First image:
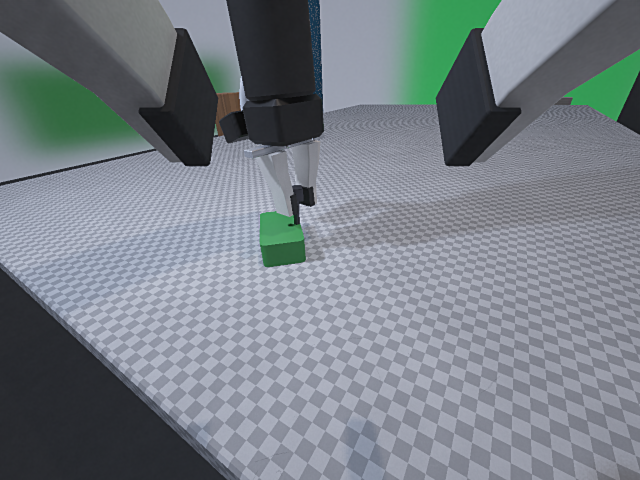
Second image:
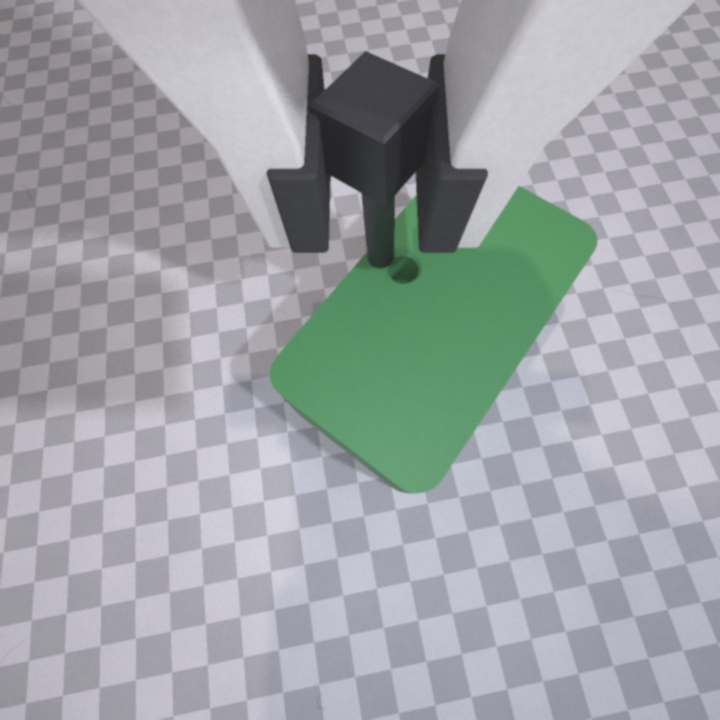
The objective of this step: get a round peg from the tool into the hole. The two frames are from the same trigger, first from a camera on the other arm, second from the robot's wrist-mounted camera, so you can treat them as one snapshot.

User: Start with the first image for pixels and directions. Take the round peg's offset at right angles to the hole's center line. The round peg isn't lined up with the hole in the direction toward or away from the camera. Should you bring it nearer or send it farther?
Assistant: Nearer
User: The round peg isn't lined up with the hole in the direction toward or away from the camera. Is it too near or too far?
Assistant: Too far
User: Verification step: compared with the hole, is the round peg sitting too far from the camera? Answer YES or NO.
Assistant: YES
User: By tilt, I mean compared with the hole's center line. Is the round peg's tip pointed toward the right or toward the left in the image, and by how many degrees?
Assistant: Toward the left, 3°
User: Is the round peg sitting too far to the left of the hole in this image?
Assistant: No
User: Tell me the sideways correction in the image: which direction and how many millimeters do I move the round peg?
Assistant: Left, 5.8 mm
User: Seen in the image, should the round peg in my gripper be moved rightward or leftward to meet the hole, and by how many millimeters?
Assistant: Leftward, 5.8 mm
